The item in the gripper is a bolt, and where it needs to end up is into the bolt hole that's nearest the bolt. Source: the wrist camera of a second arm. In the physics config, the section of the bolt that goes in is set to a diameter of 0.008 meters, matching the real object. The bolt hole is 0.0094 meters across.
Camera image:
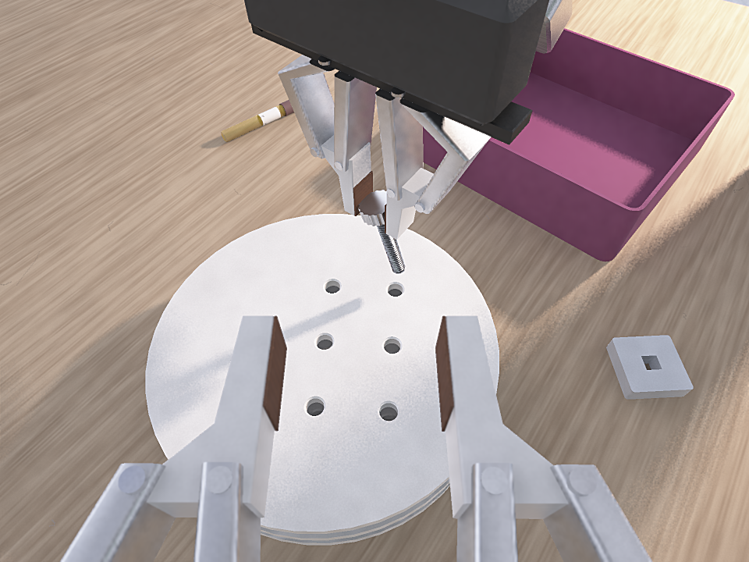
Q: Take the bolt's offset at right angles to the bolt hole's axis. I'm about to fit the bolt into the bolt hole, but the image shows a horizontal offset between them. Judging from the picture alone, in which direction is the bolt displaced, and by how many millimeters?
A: Right, 1.8 mm.
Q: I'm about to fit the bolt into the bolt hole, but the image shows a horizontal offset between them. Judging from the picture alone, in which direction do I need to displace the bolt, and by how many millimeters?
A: Left, 1.8 mm.
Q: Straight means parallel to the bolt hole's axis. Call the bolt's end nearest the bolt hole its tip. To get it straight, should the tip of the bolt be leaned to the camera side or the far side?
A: Lean it 4° to the far side.
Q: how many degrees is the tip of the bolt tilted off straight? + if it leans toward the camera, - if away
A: +4°
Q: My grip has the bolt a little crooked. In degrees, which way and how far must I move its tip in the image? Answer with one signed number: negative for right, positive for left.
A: 15°
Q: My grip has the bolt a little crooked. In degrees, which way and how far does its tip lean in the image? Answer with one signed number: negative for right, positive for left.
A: -15°
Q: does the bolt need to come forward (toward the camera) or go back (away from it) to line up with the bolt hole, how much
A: forward, 5.1 mm
